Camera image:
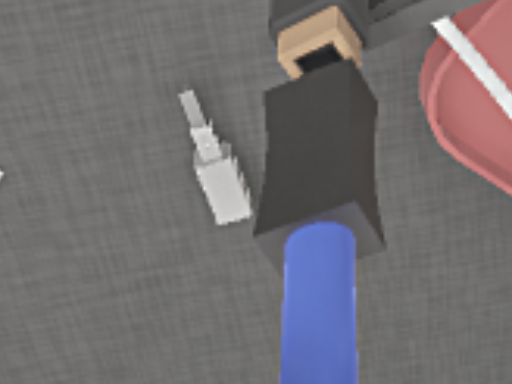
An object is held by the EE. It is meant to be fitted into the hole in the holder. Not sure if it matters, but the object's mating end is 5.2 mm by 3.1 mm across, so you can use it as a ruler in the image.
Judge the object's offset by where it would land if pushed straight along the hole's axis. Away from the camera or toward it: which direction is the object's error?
Away from the camera.

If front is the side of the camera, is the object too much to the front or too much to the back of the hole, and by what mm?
Too much to the back, 1.2 mm.

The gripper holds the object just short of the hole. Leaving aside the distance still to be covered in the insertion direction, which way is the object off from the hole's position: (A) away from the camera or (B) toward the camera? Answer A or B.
A
